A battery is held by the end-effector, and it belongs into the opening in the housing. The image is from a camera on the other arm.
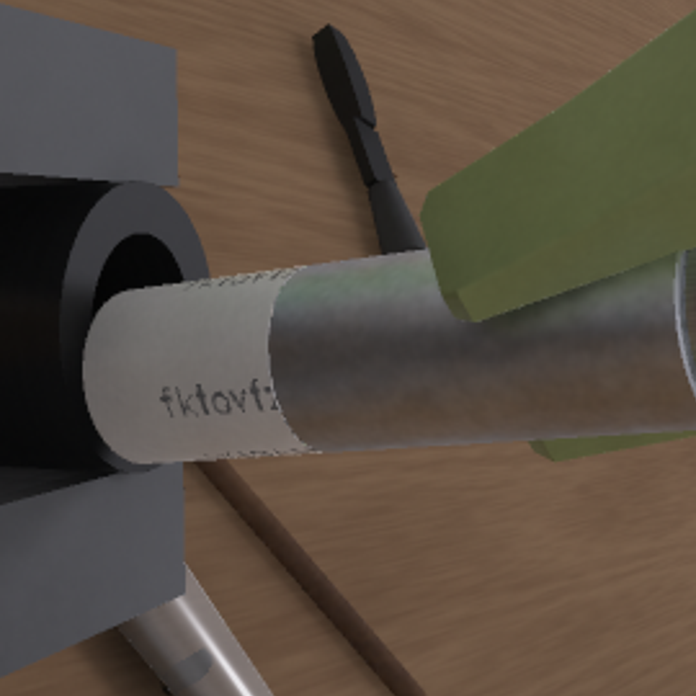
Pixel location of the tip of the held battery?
(137,376)
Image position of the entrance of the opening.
(143,326)
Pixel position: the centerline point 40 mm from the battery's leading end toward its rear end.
(583,332)
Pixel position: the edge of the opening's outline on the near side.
(90,324)
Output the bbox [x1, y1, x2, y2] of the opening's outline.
[91, 233, 190, 420]
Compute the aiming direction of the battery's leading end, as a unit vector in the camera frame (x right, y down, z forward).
[-0.82, 0.12, 0.57]
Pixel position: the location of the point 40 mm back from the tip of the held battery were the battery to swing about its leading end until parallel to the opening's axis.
(614,385)
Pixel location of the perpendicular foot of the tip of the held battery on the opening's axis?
(157,326)
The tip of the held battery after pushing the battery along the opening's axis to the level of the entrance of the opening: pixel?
(122,376)
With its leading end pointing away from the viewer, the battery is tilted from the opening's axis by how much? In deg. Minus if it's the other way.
8.1
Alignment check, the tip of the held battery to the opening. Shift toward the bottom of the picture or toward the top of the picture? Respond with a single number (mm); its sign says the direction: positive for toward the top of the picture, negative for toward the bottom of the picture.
4.2
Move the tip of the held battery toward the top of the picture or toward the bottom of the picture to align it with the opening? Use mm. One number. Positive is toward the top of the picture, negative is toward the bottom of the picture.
4.2
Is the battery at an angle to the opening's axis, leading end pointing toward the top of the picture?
No
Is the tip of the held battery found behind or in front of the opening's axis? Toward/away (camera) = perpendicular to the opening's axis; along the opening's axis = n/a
In front
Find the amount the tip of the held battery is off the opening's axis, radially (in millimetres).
5.2 mm
